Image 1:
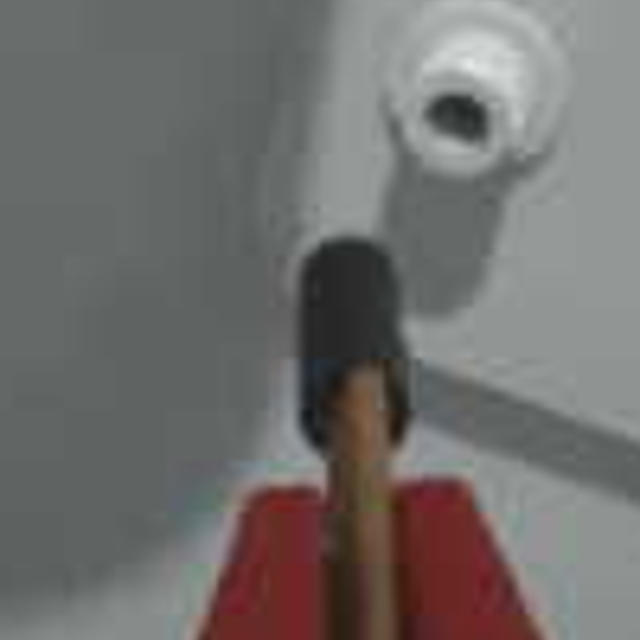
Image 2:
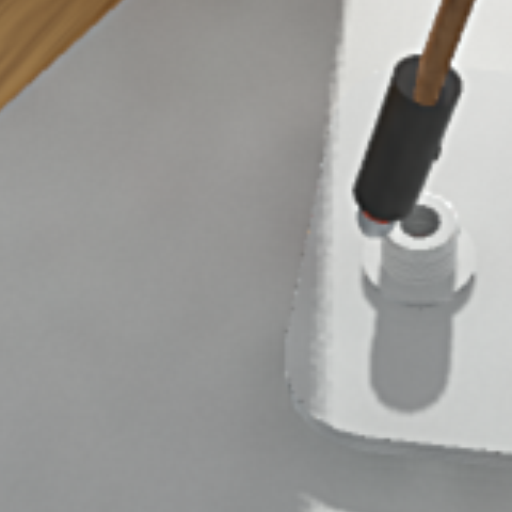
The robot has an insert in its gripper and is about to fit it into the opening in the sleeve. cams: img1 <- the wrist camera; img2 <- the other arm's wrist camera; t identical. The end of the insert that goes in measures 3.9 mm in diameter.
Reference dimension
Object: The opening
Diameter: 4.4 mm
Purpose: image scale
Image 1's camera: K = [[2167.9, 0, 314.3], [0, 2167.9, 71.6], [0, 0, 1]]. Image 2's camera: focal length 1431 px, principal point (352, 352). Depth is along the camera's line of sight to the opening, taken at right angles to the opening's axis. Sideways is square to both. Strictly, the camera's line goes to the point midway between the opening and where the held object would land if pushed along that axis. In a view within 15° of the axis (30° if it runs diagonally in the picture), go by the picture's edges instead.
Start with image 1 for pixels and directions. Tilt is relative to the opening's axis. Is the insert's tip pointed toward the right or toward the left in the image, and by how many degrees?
Toward the left, 14°
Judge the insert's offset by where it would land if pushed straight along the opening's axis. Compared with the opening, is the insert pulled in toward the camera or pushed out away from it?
Pushed out
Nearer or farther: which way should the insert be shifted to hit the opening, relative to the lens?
Nearer
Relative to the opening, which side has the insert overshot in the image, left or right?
Left
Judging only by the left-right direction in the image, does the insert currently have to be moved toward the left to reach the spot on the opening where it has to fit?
No
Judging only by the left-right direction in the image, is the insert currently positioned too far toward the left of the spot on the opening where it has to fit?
Yes
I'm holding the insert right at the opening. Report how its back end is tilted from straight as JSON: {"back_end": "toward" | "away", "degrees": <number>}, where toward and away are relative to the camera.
{"back_end": "toward", "degrees": 6}
